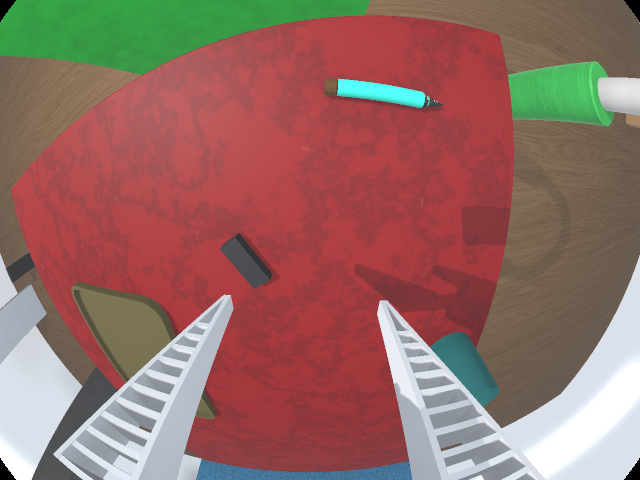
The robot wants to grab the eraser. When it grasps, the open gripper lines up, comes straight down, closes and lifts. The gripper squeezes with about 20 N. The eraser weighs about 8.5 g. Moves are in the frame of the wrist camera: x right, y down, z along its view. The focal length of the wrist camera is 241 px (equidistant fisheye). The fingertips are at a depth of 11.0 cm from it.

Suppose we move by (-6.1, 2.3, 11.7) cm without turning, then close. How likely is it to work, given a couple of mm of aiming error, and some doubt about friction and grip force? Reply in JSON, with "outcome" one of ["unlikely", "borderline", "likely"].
{"outcome": "unlikely"}

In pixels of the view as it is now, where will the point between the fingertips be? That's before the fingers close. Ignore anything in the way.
(250, 295)

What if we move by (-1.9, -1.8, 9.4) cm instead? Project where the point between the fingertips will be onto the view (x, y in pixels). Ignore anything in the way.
(289, 255)

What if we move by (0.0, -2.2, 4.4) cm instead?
(308, 254)

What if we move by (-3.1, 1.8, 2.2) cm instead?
(254, 324)

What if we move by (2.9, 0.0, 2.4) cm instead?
(358, 293)
